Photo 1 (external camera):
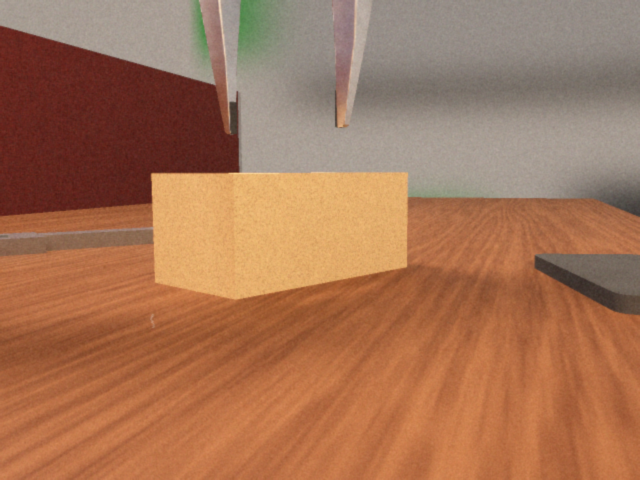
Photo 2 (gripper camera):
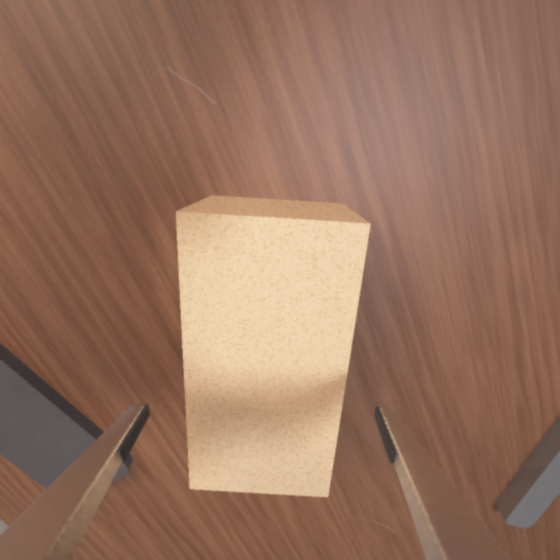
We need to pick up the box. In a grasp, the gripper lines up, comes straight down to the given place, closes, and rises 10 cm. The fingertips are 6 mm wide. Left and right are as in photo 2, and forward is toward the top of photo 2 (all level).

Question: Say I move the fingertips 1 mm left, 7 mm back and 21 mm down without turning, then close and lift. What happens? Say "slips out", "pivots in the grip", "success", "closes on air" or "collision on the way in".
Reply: closes on air
